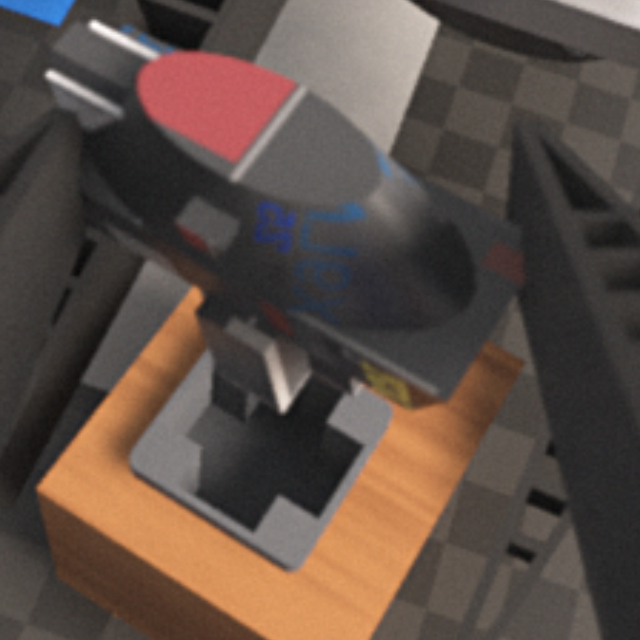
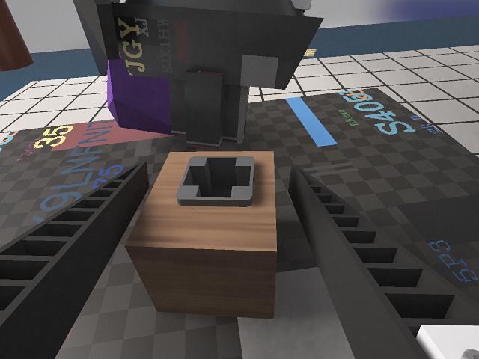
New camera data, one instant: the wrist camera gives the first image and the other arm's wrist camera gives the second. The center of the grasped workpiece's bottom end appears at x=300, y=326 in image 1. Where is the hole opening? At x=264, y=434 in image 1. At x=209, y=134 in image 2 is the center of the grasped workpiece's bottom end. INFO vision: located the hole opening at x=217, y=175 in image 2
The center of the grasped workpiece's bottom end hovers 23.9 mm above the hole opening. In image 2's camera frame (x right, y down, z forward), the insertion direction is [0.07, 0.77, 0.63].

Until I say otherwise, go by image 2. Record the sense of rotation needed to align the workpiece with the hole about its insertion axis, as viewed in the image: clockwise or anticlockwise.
anticlockwise
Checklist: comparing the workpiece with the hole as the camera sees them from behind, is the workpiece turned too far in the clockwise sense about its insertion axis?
Yes
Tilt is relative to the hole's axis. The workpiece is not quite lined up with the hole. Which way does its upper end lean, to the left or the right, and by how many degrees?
To the right, 9°
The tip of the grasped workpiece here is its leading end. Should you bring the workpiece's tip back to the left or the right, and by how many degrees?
The right, 9°
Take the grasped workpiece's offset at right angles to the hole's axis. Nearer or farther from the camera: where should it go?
farther
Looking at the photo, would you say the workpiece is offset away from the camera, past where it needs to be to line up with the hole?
No
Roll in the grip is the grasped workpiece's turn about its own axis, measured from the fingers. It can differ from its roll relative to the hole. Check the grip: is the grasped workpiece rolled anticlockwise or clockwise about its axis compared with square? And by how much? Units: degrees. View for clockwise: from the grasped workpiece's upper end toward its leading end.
Clockwise, 32°
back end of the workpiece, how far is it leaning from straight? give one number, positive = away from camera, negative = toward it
+7°
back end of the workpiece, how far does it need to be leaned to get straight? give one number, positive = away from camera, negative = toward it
-7°
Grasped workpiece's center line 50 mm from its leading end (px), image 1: x=258, y=135
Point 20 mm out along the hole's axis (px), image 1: x=274, y=380
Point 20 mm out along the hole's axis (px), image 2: x=212, y=133
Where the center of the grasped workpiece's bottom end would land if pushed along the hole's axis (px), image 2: x=216, y=186
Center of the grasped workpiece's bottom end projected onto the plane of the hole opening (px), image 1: x=286, y=395
